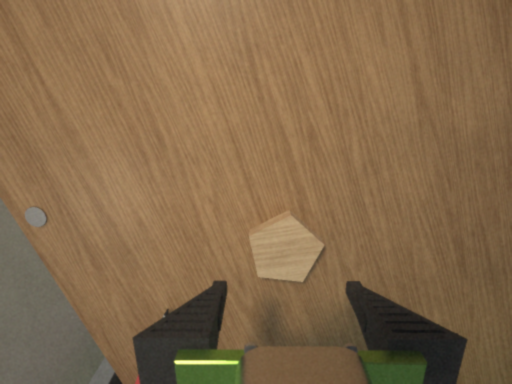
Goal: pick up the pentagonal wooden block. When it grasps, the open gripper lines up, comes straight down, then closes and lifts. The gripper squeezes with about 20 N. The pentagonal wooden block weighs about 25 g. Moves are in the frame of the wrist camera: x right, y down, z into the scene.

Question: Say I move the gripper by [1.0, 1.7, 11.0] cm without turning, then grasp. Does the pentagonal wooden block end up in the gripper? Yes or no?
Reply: Yes
